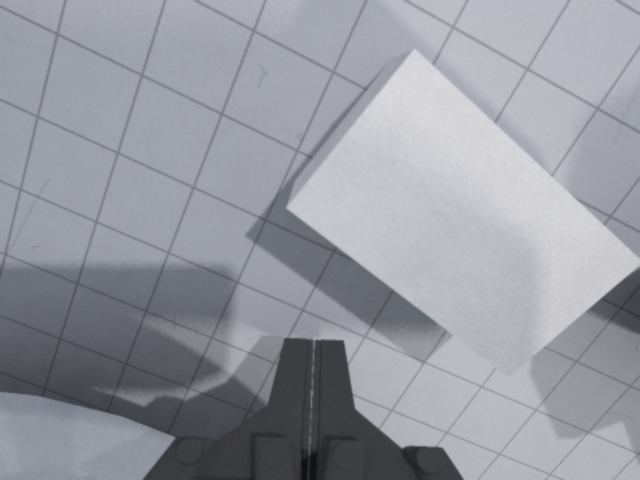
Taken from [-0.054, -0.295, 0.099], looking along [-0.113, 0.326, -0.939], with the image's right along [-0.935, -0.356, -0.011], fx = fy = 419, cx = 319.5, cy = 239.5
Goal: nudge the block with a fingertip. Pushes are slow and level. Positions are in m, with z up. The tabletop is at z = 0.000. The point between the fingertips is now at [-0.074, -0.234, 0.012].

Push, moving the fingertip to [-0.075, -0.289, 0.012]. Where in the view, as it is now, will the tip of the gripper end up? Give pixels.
[409, 153]

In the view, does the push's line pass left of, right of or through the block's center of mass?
Left of it

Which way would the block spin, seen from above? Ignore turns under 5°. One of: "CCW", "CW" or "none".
CW
